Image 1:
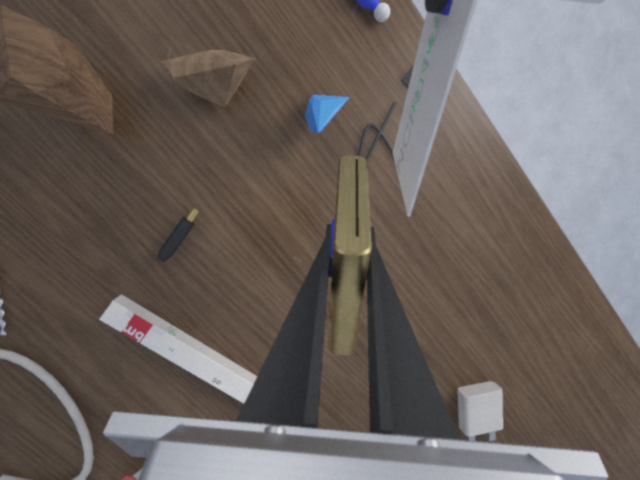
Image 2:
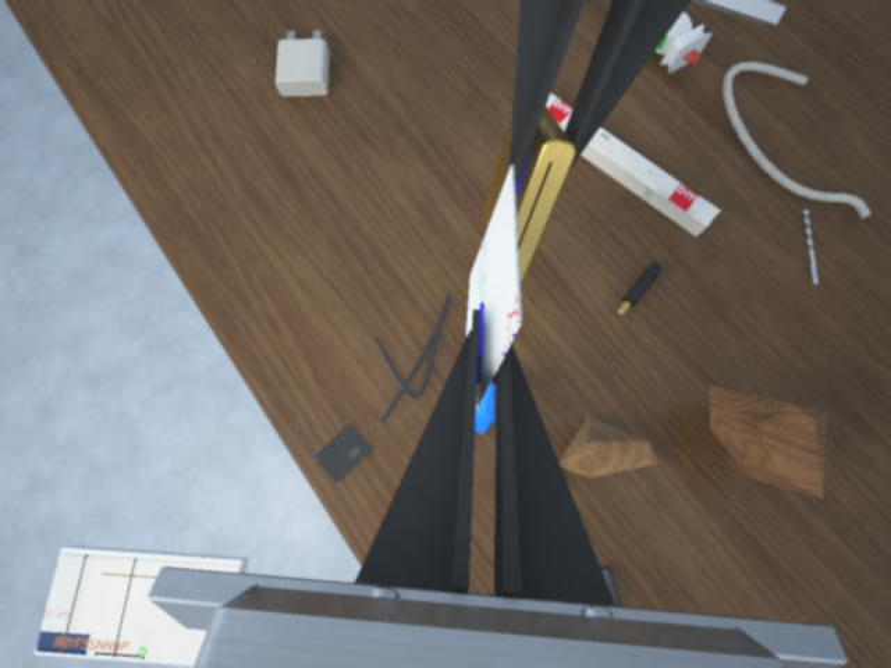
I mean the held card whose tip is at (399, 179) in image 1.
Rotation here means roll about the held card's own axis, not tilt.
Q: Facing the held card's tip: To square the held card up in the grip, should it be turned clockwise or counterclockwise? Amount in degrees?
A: 14° clockwise
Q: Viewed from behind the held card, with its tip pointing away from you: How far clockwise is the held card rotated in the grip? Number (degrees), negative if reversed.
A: +14
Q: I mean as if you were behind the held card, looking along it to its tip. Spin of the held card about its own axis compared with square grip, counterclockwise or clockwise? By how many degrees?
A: 14° clockwise
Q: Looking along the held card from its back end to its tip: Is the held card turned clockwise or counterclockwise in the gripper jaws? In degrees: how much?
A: 14° clockwise
